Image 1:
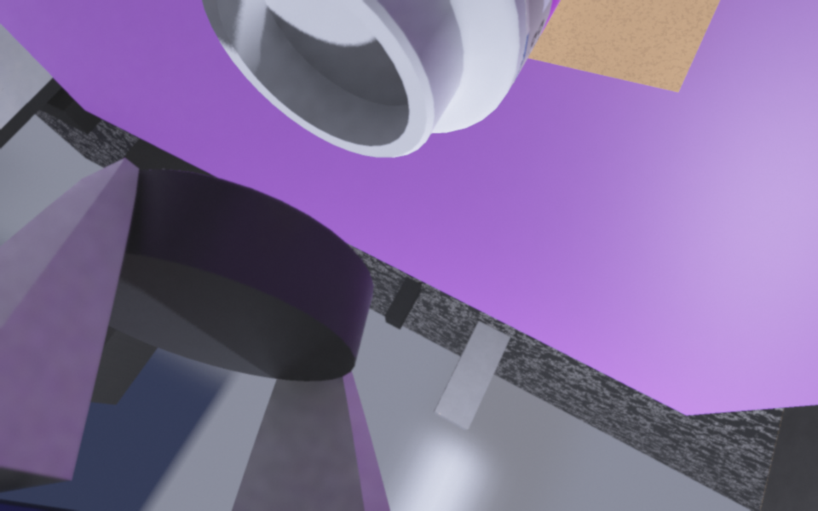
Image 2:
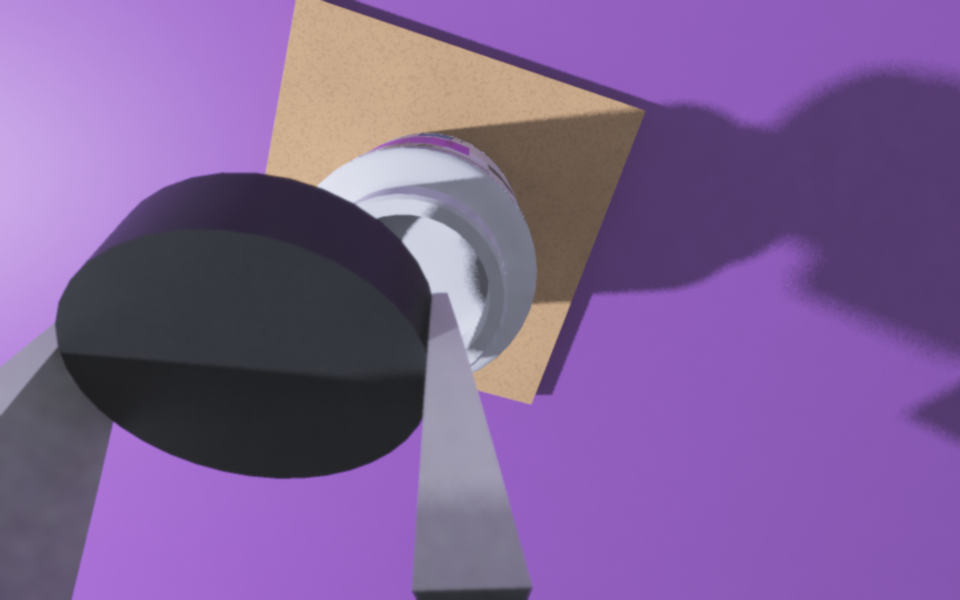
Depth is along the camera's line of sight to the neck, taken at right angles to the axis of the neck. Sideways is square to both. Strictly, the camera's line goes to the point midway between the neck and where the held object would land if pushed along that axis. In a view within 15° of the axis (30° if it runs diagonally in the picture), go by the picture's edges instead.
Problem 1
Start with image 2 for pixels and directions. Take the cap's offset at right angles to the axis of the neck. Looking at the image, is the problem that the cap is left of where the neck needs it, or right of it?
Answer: It's left of it.
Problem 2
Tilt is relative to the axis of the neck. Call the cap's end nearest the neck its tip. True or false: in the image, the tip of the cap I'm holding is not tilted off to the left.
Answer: False
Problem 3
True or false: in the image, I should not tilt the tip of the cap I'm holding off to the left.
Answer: True
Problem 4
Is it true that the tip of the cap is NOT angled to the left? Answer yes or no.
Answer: no
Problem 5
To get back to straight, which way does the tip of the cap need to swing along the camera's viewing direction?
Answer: Away from the camera
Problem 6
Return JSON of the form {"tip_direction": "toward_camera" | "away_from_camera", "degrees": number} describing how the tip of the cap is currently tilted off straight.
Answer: {"tip_direction": "toward_camera", "degrees": 17}
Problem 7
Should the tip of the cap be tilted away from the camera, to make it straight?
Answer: Yes
